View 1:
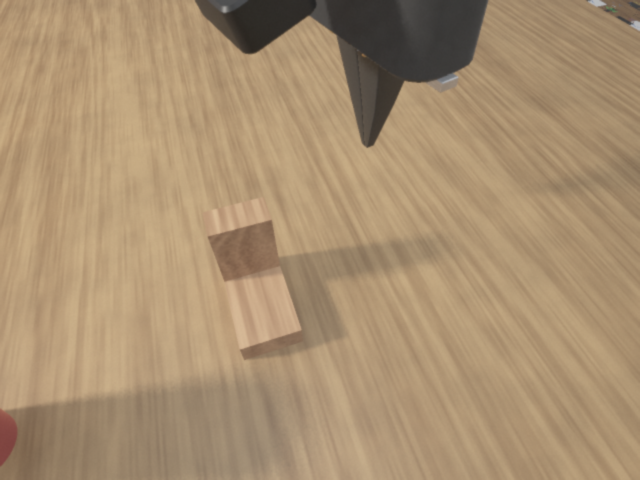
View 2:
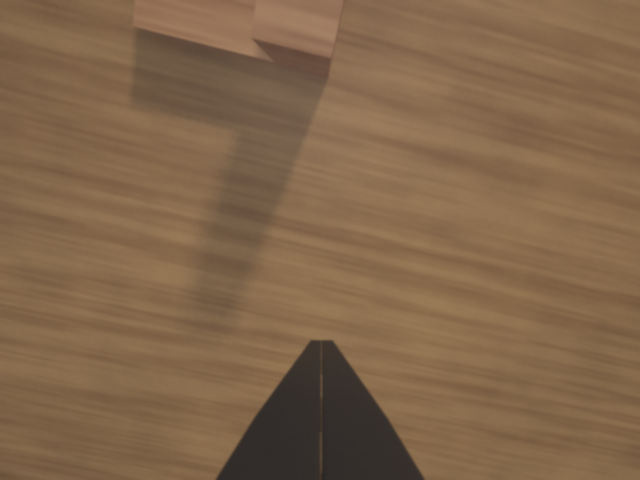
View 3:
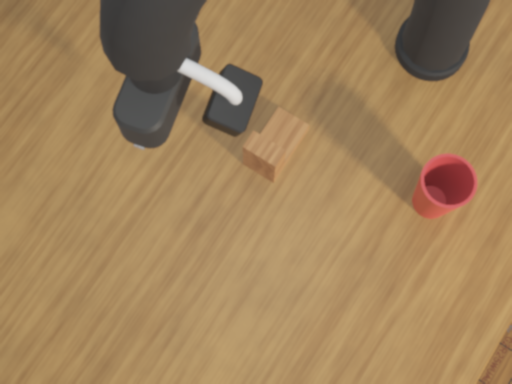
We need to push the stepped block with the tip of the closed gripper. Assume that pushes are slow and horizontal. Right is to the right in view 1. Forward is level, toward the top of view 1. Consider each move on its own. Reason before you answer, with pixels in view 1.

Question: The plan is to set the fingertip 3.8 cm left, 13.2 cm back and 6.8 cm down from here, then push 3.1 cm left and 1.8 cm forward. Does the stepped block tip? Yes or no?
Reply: Center of mass: (252, 272)
Path: (319, 350) to (275, 327)
The push is 1.2 cm up, and the edge of the base is 2.9 cm past the center of mass.
Tipping takes table friction over about 2.4, and most tables have less.
Answer: No

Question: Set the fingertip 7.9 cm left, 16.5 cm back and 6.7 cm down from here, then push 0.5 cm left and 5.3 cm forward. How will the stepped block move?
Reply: Center of mass: (252, 272)
Path: (254, 400) to (254, 324)
The line of the push goes through the center of mass.
That leaves almost no lever to turn it.
Answer: It slides along with almost no turn.

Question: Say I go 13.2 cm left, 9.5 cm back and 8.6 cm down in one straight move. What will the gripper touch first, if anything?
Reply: Path of the gripper's tip: (367, 145) to (199, 316)
Height above the table: 8.0 cm to -0.6 cm
After 9.1 cm, a finger hits the stepped block at (263, 197).
Answer: The stepped block
